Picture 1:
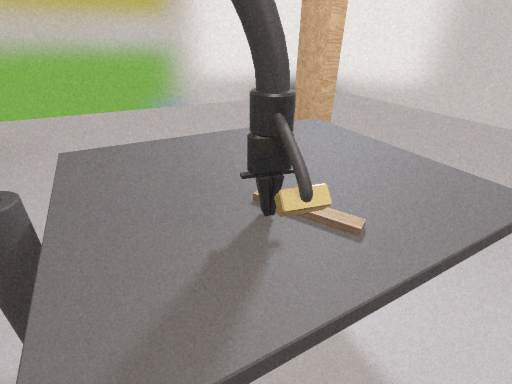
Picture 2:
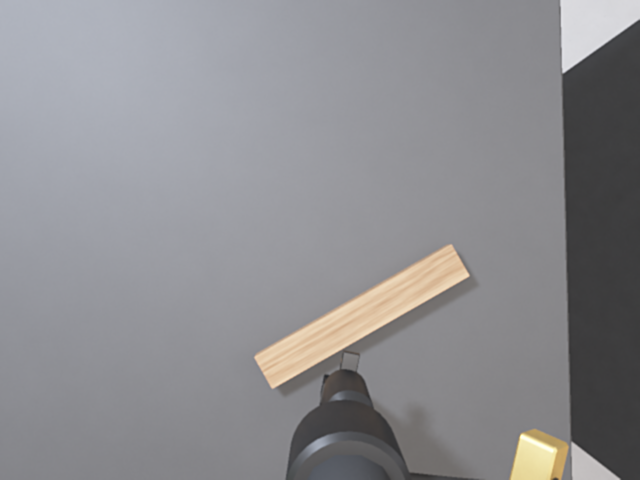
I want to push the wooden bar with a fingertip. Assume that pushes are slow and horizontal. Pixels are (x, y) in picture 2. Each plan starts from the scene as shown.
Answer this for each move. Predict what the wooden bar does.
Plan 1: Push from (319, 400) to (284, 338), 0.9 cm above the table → It slides, and turns clockwise by about 20° (seen from above).
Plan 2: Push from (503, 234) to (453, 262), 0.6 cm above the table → It slides along with almost no turn.
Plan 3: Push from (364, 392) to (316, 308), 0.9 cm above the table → It slides, and turns clockwise by about 30° (seen from above).
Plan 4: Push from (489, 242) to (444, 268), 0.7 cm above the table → It slides along with almost no turn.
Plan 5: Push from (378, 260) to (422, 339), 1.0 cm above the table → It slides, and turns clockwise by about 40° (seen from above).
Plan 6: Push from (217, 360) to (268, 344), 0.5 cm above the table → It slides along with almost no turn.
